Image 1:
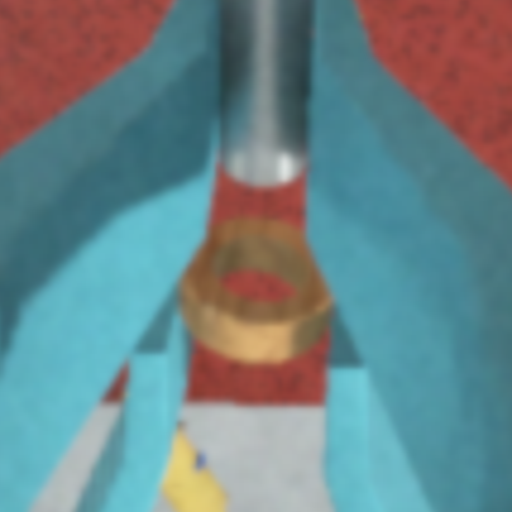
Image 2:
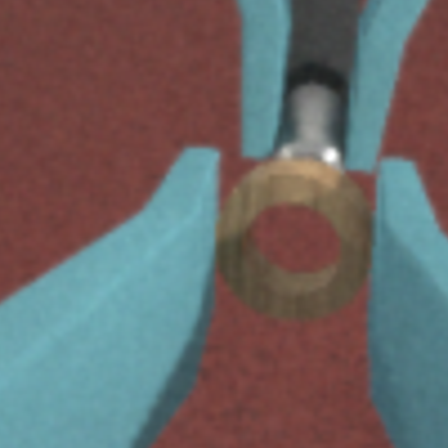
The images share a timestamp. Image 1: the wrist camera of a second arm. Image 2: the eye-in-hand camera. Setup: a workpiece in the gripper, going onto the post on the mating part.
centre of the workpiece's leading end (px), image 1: [260, 267]
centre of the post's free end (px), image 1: [264, 166]
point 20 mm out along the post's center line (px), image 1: [262, 291]
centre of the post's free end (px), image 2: [306, 178]
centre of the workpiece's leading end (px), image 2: [299, 229]
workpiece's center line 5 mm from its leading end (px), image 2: [293, 245]
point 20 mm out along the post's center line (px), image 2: [300, 237]
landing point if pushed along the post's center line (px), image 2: [304, 182]
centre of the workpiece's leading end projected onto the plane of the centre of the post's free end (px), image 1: [262, 163]
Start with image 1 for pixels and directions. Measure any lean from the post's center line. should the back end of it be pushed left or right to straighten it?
right
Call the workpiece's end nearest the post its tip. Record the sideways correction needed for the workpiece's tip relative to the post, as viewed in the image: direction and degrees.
Left, 7°
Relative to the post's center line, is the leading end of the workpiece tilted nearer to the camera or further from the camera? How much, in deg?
0°
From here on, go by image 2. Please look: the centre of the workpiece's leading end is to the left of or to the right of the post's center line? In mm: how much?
left, 0.3 mm
